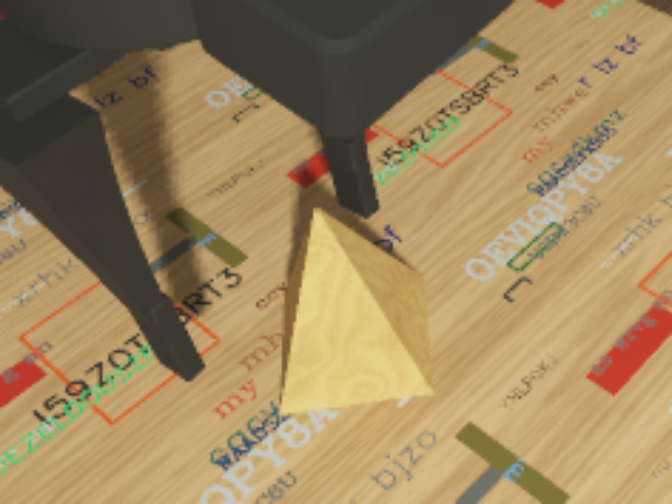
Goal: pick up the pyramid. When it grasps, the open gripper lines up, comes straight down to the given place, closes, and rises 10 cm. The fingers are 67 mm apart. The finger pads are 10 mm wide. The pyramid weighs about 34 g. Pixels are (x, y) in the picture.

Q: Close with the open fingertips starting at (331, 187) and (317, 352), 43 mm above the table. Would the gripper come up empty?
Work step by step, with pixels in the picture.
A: Way in: clear.
The fingers overlap it by 23 mm from their tips.
Width at the pads: 18 mm
Once gripped, the pads press on it about 20° from head-on.
Weight: about 34 g
Center of mass: (346, 312), 2 mm horizontally from the middle of where it's gripped
The pads can hold that.
Answer: No.
